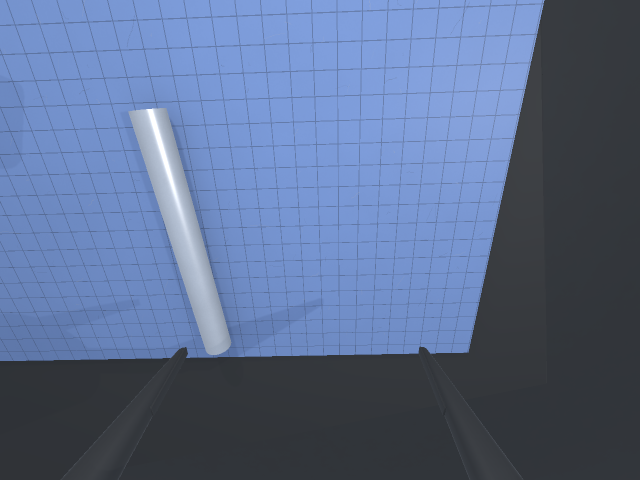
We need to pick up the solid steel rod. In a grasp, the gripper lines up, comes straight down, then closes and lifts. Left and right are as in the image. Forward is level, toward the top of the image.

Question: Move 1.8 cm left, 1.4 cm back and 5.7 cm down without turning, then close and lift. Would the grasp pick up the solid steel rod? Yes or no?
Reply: No

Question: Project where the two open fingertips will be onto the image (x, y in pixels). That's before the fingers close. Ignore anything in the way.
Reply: (198, 303) and (362, 302)

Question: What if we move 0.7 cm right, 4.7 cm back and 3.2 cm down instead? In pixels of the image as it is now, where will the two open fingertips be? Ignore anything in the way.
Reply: (231, 370) and (404, 370)

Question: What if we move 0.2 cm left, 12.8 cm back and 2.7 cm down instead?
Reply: (230, 459) and (381, 459)
